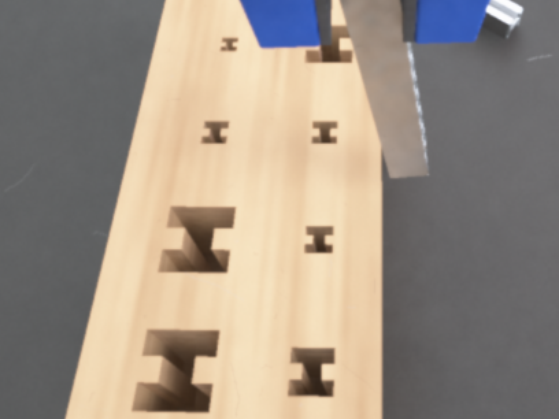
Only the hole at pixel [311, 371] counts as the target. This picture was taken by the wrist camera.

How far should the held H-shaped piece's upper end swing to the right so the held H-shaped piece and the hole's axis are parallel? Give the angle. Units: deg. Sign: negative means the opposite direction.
+7

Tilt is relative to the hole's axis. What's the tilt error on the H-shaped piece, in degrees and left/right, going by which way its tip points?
7° right

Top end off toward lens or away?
toward

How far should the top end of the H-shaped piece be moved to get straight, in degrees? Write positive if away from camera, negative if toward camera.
+2°

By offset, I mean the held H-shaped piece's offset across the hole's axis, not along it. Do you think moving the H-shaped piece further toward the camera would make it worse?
No

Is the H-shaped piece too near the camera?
No

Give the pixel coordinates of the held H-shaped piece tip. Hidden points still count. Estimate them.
[408, 160]

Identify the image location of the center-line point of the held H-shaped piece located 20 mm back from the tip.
[397, 110]

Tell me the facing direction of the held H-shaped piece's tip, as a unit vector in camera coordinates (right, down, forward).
[0.16, 0.54, 0.83]

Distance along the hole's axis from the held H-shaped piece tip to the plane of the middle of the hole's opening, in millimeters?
Unclear when looking along the axis: probably 0 to 9 mm. A look from the side would settle it.

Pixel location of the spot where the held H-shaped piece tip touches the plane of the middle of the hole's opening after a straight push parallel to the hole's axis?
[407, 177]
